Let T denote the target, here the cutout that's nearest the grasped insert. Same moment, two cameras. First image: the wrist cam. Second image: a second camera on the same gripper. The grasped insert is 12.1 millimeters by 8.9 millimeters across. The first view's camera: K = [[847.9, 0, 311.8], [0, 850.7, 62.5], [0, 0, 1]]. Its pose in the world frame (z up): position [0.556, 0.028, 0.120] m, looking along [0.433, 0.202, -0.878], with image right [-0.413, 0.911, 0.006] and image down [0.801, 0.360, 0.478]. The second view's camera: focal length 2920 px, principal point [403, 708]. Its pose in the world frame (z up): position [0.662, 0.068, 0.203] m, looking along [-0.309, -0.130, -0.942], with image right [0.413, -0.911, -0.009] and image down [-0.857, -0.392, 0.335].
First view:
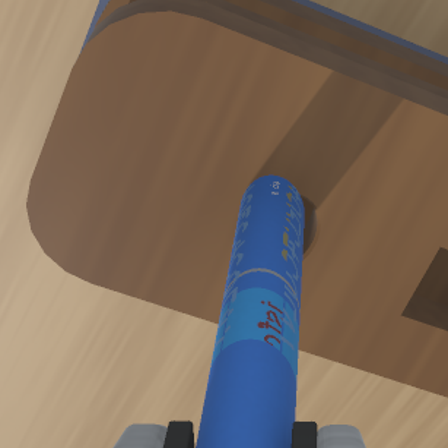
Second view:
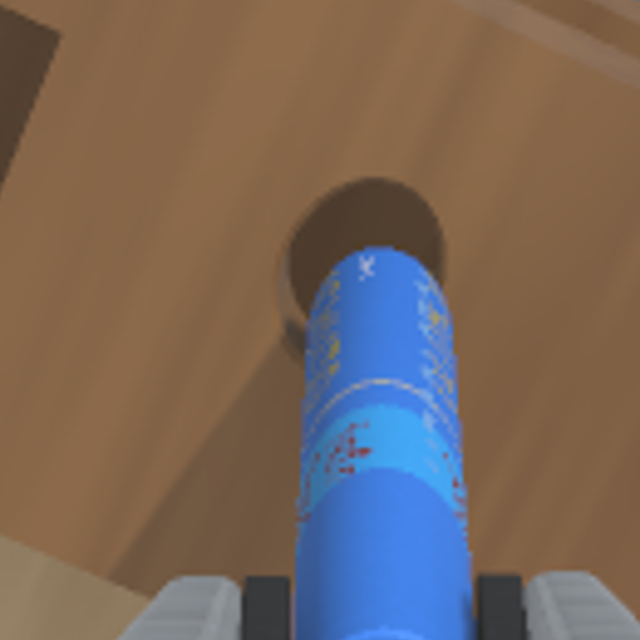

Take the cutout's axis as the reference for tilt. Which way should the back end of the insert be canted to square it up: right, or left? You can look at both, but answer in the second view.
It should be canted left.
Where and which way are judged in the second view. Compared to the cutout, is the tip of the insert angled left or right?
Left.
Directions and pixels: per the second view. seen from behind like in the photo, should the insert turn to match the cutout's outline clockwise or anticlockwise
clockwise
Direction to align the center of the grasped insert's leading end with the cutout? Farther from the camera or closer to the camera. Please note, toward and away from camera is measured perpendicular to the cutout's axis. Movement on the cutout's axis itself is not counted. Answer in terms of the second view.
Closer
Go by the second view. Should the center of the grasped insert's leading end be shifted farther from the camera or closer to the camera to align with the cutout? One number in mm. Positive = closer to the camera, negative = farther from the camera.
+3.3
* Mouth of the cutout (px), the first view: [282, 233]
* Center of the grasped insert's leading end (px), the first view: [272, 213]
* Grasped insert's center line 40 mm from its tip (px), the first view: [247, 433]
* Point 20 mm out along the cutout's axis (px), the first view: [286, 328]
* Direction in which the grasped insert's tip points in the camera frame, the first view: [0.01, -0.35, 0.94]
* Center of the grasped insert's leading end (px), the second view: [380, 341]
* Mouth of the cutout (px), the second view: [357, 280]
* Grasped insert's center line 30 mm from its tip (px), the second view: [382, 544]
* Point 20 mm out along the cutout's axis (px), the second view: [330, 394]
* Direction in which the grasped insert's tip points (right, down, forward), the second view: [-0.01, -0.46, 0.89]
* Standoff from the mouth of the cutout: 0.5 mm
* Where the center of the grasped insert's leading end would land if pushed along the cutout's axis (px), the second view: [380, 338]
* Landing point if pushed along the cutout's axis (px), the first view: [272, 211]
